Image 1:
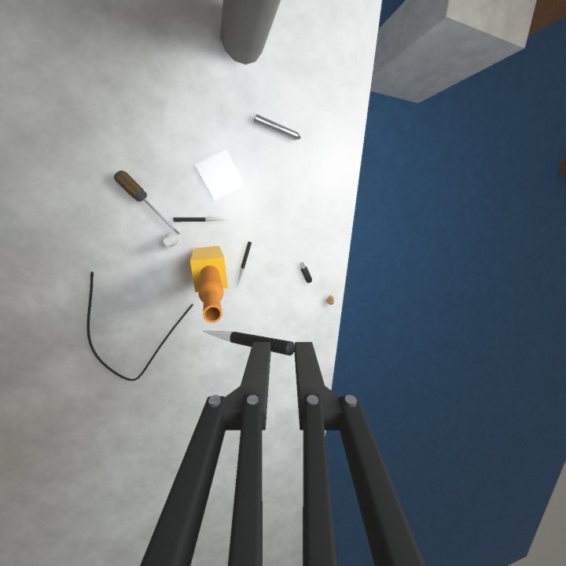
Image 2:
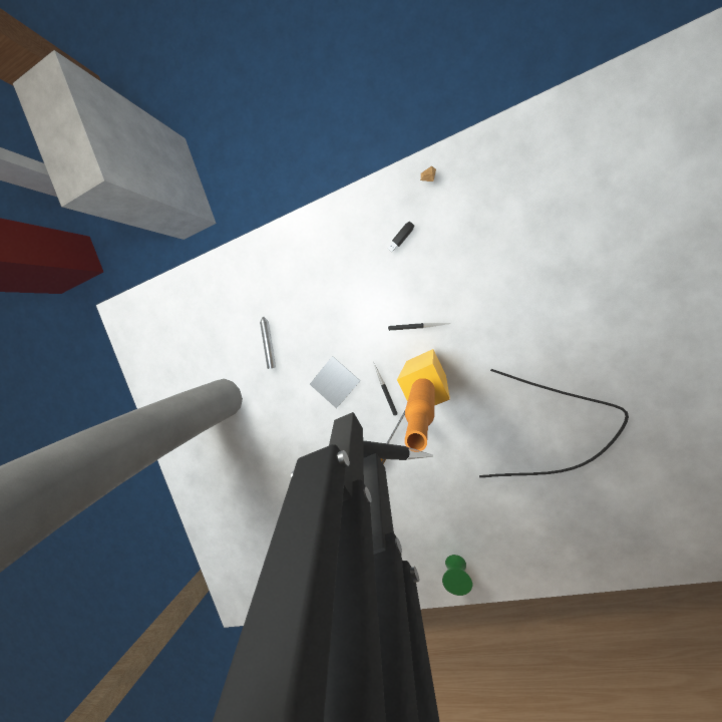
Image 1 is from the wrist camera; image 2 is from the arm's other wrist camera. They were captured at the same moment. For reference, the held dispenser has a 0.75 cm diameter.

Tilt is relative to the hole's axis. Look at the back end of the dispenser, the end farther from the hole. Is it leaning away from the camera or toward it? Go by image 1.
Toward it
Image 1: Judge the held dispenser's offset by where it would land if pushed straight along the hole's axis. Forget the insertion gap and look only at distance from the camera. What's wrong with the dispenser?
Too far from the camera.
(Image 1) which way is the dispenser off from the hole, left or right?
left
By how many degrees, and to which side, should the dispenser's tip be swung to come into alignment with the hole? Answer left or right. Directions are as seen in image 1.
31 degrees, right
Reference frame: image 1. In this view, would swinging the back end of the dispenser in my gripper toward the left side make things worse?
No
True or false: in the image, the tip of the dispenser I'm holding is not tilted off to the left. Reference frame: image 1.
False
